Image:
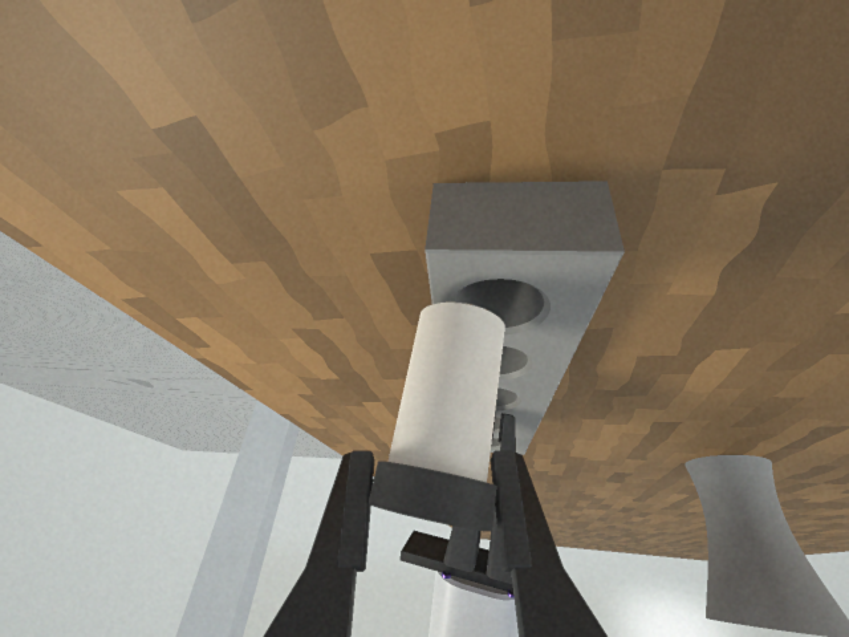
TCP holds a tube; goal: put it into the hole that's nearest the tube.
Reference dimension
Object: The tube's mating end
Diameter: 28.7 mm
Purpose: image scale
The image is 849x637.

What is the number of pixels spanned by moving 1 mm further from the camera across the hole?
1.6
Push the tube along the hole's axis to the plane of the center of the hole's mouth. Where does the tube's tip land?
(463, 303)
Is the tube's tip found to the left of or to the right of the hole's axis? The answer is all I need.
left
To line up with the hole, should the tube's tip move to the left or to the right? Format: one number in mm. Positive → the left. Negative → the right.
-12
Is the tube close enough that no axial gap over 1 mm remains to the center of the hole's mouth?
no
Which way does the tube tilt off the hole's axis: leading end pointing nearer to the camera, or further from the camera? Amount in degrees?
8° nearer
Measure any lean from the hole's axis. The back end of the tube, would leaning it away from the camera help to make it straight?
No
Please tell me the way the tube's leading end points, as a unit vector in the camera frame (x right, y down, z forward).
[0.19, -0.89, 0.41]
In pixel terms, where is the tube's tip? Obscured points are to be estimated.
(462, 320)
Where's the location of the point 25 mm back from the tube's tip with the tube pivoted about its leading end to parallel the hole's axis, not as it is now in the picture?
(458, 389)
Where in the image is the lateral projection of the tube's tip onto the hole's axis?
(498, 326)
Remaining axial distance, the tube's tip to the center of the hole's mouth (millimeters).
7 mm
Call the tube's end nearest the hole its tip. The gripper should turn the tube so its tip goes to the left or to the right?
So the tip goes to the left.
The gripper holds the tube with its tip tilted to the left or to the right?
The tip is tilted to the right.
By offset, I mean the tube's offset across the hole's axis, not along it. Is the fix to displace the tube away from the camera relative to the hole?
Yes
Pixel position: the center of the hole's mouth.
(498, 310)
